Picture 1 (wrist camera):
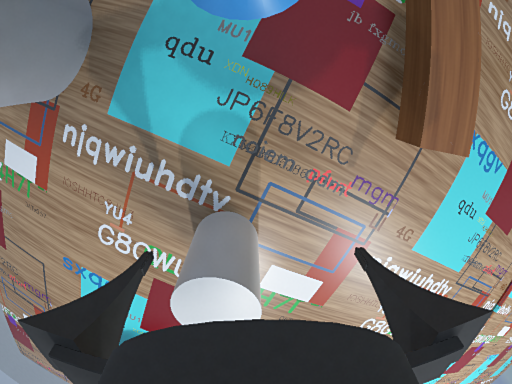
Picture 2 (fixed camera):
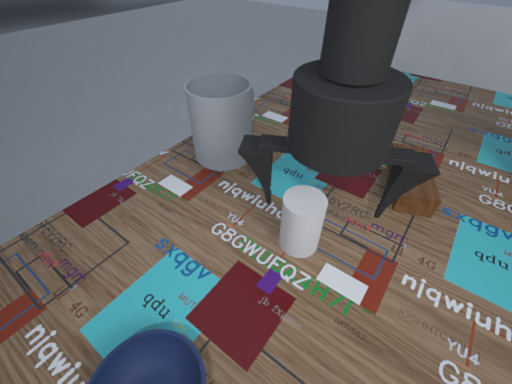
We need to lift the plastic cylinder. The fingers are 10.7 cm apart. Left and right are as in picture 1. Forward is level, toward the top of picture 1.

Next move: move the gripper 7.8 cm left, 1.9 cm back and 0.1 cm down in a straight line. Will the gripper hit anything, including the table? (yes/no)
yes
